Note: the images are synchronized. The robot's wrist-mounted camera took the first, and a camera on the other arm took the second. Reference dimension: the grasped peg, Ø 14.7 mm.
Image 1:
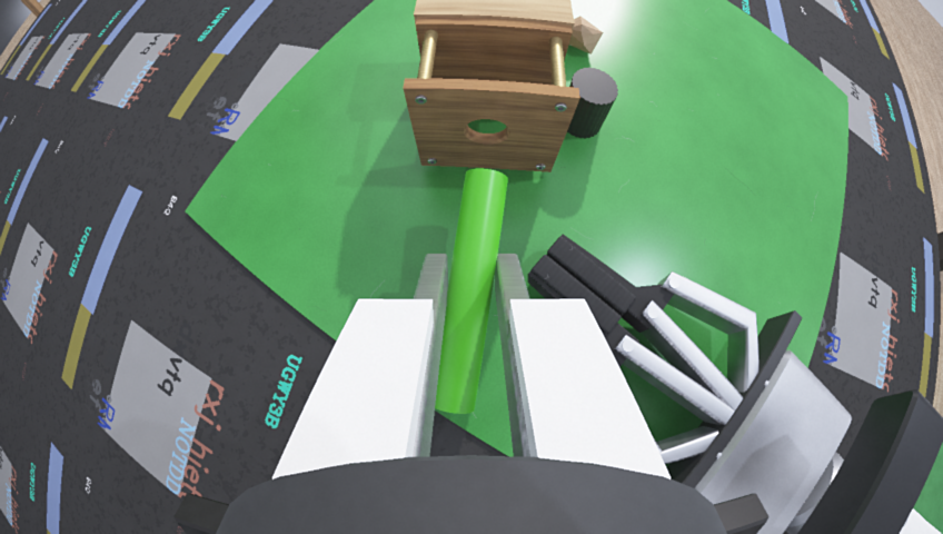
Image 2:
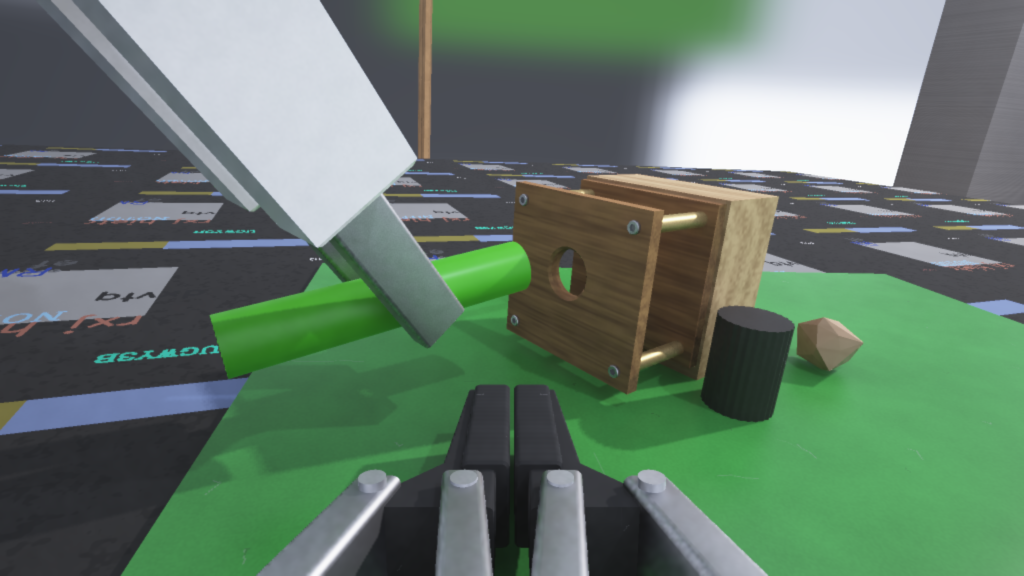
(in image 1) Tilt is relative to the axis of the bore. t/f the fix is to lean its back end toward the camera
true

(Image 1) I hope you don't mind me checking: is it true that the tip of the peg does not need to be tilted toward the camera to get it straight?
Yes

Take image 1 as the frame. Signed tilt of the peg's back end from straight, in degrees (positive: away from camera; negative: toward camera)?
+8°

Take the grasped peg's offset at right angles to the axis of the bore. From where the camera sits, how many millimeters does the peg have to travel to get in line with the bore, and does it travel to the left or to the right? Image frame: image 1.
0.7 mm, to the left

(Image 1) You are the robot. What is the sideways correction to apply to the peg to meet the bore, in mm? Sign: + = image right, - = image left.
-0.7 mm

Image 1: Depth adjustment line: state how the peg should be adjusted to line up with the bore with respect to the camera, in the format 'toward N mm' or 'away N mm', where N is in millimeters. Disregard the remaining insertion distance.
away 5.5 mm

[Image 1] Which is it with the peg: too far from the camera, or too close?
Too close to the camera, 5.5 mm.

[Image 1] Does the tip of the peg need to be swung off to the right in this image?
No.
